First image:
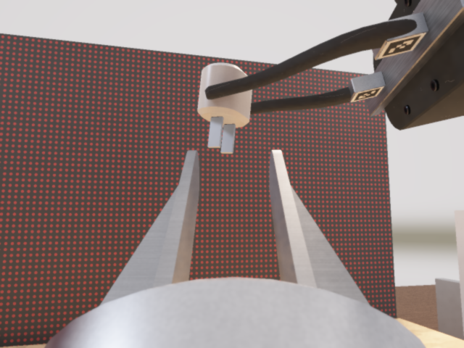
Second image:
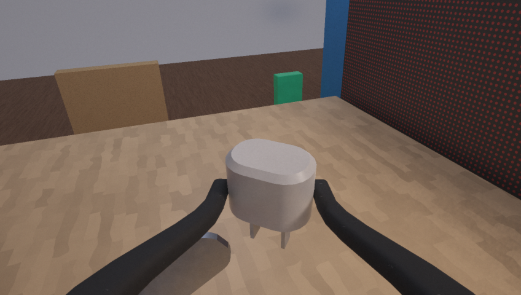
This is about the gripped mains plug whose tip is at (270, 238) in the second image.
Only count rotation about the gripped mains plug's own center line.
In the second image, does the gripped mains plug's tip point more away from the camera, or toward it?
away
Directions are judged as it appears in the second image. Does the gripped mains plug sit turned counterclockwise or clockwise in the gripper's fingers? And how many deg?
22° clockwise
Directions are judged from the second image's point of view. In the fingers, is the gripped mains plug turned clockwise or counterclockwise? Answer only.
clockwise
